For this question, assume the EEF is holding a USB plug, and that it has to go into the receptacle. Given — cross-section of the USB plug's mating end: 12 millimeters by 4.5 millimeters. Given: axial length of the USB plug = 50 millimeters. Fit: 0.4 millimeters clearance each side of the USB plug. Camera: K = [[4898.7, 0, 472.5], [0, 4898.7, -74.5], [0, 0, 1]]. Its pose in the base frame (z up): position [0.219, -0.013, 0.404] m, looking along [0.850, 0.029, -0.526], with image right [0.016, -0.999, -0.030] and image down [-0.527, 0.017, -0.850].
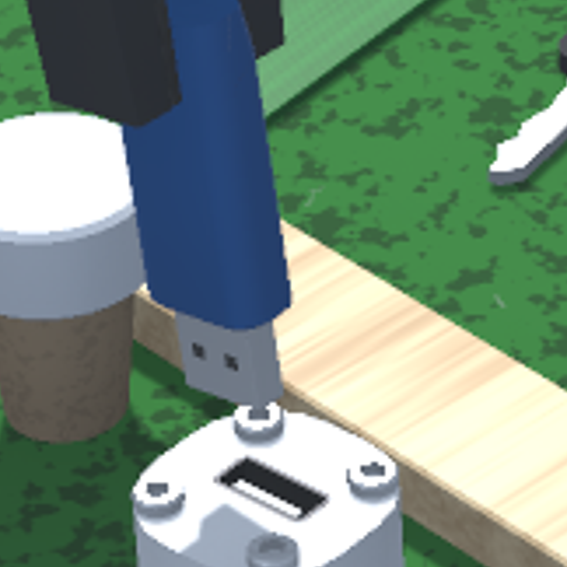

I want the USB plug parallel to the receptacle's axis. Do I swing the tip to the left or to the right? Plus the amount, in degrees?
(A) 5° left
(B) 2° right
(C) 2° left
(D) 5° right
A
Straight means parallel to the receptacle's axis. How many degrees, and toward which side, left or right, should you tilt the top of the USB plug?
5 degrees, right
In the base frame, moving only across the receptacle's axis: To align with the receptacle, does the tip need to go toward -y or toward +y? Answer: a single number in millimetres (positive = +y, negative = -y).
-3.7
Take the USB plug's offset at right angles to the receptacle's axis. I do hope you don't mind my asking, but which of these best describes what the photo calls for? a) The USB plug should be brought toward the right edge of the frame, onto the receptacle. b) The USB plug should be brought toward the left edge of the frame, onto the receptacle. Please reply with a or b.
a
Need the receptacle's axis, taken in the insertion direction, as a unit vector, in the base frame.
[0.00, 0.00, -1.00]
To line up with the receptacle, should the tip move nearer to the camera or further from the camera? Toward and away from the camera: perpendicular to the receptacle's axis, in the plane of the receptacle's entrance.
nearer
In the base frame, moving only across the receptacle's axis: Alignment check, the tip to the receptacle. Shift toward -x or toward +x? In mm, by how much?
-x, 2.1 mm
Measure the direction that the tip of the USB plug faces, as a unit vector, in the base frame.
[-0.12, -0.09, -0.99]
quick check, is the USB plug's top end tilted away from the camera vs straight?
yes
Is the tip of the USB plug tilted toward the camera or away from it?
toward
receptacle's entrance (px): [272, 489]
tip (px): [235, 390]
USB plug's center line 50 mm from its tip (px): [173, 4]
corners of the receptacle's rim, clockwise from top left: [216, 480], [246, 457], [328, 498], [298, 521]
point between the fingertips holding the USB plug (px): [168, 71]
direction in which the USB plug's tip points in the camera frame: [0.12, 0.90, 0.41]
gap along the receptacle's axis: 12.9 mm
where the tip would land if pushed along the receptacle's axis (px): [241, 478]
